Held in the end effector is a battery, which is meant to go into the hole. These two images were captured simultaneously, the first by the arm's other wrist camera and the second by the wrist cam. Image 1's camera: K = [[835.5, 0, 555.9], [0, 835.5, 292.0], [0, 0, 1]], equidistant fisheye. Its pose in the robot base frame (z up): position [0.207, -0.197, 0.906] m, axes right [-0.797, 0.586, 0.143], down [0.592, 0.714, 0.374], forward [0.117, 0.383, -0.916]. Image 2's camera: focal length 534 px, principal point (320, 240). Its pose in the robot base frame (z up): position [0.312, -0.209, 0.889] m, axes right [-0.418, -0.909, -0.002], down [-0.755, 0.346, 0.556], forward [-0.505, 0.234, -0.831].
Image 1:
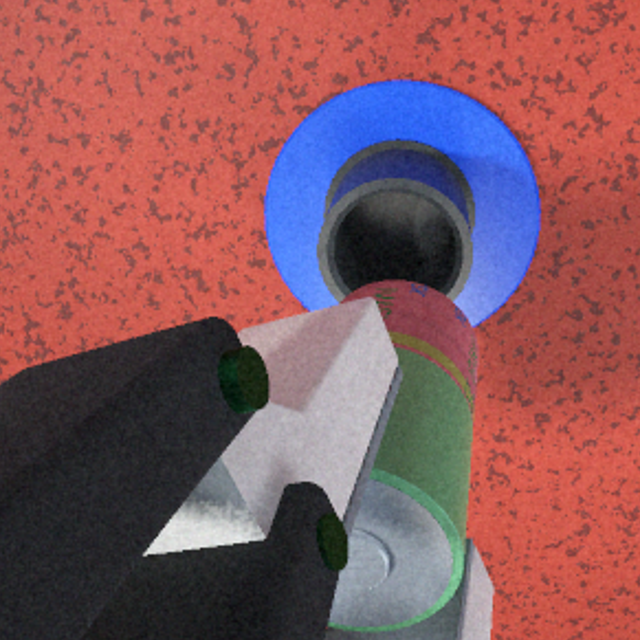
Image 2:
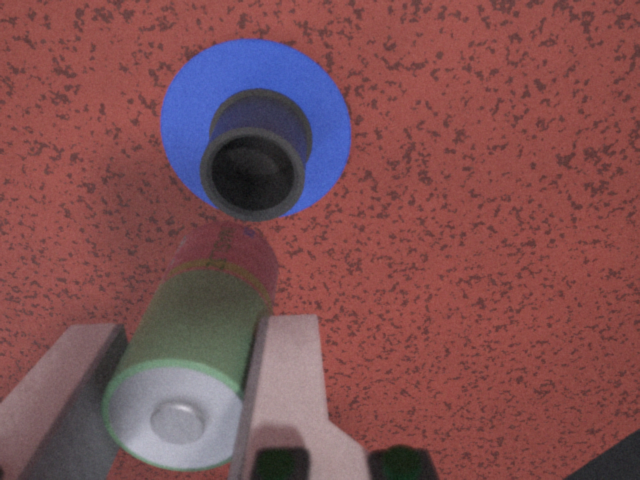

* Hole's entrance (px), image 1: (394, 254)
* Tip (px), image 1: (400, 352)
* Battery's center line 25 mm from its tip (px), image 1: (378, 436)
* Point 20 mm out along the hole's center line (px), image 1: (391, 289)
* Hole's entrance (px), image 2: (252, 177)
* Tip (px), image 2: (227, 267)
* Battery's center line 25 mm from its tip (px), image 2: (207, 328)
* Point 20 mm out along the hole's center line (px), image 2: (244, 209)
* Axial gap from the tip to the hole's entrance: 45.2 mm
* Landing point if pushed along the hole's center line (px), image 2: (247, 182)
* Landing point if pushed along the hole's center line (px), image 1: (406, 259)

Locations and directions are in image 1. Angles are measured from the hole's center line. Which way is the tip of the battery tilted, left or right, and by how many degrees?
Right, 5 degrees

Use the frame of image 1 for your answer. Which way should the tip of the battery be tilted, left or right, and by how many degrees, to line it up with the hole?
Left, 5 degrees

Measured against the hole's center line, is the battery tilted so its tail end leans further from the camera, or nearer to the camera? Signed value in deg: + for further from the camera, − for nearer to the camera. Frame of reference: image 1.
+2

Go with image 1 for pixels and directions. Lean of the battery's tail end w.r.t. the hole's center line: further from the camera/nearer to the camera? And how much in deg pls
Further, 2°

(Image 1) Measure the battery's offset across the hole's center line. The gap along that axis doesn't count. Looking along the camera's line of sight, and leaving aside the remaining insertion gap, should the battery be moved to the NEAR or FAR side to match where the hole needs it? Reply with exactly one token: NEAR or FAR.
NEAR

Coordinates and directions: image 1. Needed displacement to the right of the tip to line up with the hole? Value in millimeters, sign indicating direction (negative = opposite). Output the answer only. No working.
-2.5

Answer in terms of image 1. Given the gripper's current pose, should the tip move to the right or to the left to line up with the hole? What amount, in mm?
Left, 2.5 mm

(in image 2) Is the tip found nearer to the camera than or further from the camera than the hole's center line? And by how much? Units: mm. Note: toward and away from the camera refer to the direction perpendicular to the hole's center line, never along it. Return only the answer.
Further, 2.4 mm

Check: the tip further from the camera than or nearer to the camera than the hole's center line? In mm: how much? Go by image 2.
Further, 2.4 mm
